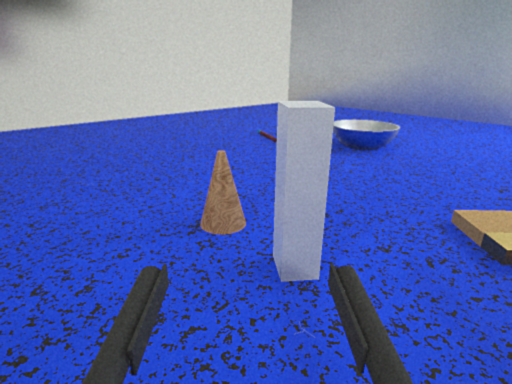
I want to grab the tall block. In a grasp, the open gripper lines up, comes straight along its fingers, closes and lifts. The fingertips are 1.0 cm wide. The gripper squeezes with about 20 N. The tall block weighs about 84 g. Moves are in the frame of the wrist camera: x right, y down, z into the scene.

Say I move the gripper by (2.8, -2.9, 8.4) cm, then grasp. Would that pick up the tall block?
Yes
